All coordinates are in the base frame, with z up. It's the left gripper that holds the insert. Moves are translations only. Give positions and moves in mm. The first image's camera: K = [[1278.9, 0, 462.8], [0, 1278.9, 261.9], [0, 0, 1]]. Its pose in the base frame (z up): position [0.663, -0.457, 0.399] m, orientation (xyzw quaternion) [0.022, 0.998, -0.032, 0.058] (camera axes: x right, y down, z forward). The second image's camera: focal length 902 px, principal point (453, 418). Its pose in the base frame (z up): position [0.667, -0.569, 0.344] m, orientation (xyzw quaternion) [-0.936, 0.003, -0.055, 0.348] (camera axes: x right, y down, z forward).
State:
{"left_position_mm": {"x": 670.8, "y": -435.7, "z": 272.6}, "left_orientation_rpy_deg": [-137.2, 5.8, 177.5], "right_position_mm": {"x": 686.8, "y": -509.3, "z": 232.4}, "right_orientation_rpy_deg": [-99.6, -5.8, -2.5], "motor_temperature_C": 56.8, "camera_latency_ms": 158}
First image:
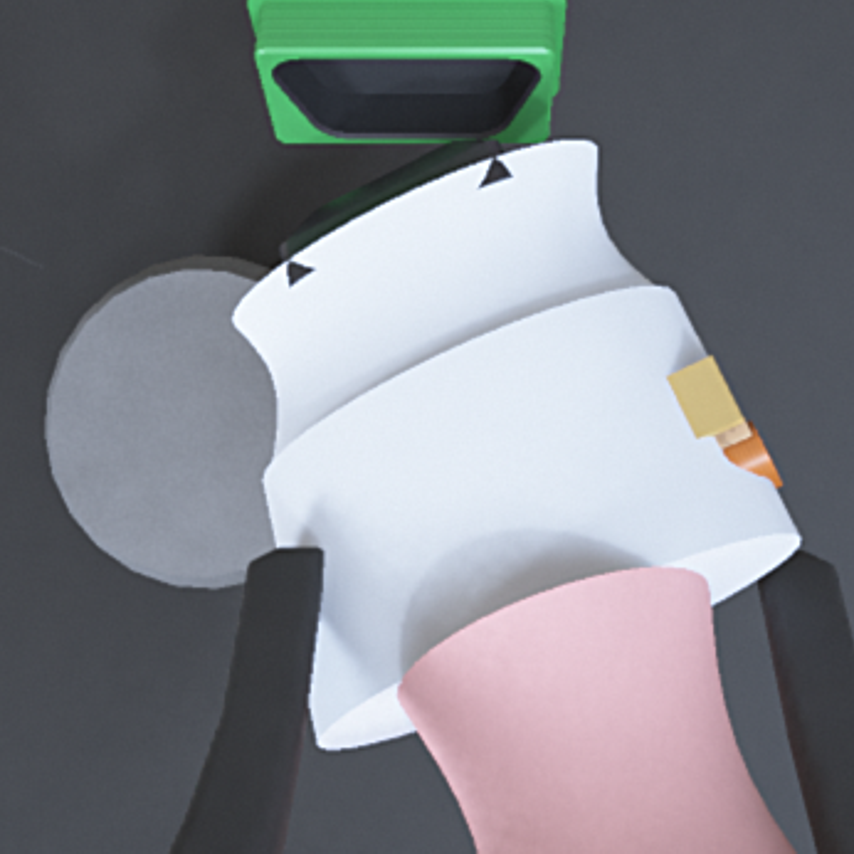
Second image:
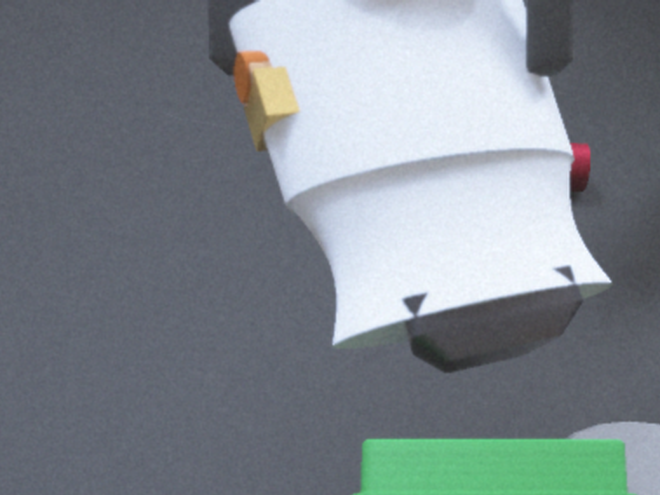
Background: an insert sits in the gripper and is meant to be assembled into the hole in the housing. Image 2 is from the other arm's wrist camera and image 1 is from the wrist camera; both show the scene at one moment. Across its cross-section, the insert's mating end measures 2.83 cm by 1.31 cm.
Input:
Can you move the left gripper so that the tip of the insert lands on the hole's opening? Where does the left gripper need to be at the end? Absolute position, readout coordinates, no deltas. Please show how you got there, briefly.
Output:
Now at {"x": 670.8, "y": -435.7, "z": 272.6}
Move by {"x": -0.5, "y": -12.9, "z": -8.0}
x: 670.8 - 0.5 = 670.3
y: -435.7 - 12.9 = -448.6
z: 272.6 - 8.0 = 264.6
So: {"x": 670.3, "y": -448.6, "z": 264.6}
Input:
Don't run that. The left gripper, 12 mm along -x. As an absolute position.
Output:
{"x": 658.8, "y": -435.7, "z": 272.6}
